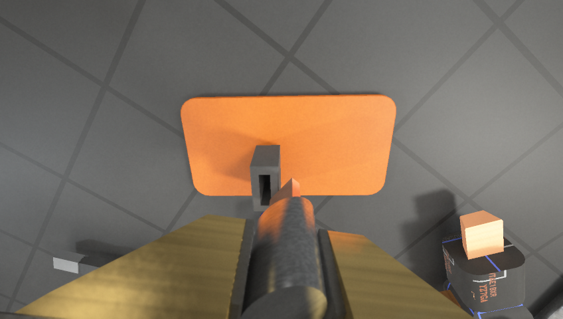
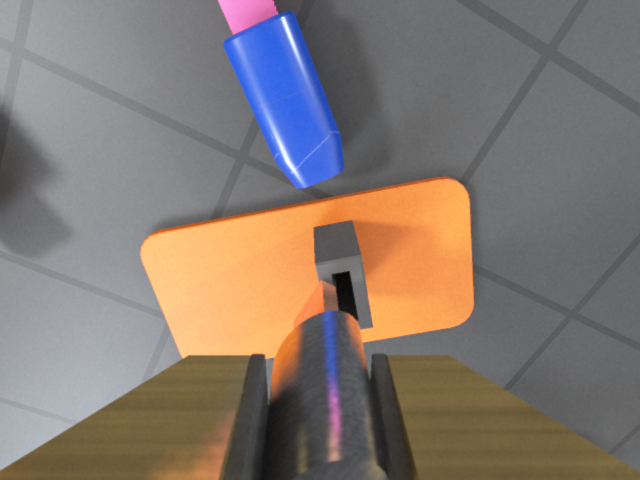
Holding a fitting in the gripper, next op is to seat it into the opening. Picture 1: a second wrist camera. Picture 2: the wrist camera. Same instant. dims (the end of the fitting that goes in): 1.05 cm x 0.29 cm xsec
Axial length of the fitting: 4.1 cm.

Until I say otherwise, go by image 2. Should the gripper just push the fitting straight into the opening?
No. Roll the fitting 42° anticlockwise, as seen from its rear end. Move the fitting 5.9 mm to the right. Then push it straight in.

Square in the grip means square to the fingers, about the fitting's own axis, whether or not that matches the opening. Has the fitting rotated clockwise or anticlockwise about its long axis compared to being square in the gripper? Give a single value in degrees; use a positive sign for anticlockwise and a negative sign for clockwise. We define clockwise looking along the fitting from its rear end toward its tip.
-31

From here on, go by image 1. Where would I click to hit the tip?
(284, 191)

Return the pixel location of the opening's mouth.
(265, 190)

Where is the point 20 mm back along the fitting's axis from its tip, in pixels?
(283, 235)

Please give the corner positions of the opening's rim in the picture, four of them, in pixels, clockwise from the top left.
(258, 174), (270, 174), (271, 205), (260, 205)

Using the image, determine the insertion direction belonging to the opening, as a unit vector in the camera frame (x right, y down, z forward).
[0.02, -0.42, 0.91]

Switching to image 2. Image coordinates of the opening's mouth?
(345, 297)

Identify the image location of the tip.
(314, 303)

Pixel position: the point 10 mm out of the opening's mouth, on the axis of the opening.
(350, 329)

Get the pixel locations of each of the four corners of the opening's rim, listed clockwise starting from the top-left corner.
(331, 274), (349, 270), (358, 320), (341, 323)

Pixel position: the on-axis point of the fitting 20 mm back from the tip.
(316, 377)

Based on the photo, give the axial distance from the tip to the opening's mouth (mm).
0.2

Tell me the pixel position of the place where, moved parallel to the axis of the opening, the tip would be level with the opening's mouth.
(314, 302)

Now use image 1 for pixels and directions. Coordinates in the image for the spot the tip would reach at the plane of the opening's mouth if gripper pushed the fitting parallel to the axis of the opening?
(284, 190)

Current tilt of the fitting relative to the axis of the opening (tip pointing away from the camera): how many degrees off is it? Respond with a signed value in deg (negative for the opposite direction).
0
